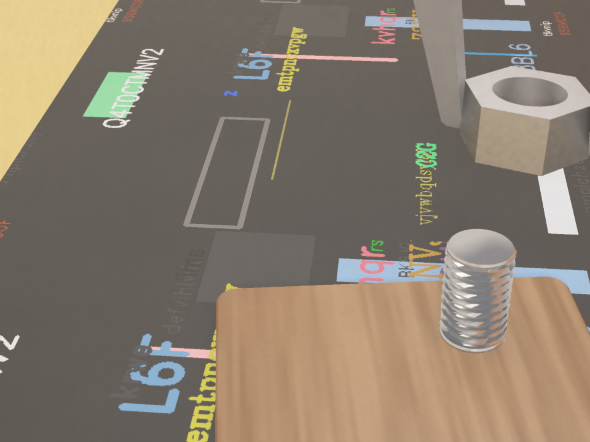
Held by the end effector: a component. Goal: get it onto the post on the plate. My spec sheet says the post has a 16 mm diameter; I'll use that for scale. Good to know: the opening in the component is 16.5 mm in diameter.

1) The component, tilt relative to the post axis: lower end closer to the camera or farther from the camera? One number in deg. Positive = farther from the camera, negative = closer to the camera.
-3
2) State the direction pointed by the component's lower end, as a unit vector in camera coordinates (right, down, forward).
[-0.01, 0.86, 0.50]
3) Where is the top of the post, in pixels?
(481, 246)
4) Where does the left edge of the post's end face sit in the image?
(448, 242)
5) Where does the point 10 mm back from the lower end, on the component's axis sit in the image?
(527, 106)
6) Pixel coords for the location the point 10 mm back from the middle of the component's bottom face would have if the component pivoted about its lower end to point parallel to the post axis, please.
(527, 107)
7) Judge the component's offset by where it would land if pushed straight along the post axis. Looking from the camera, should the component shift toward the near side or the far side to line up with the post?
Near side
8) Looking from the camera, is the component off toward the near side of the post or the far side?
Far side
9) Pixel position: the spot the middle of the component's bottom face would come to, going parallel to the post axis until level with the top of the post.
(514, 211)
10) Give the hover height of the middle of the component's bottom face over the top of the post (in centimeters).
1.74 cm
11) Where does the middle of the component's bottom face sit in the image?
(522, 146)
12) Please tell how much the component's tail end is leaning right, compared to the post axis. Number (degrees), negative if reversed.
1
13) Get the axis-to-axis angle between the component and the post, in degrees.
3°
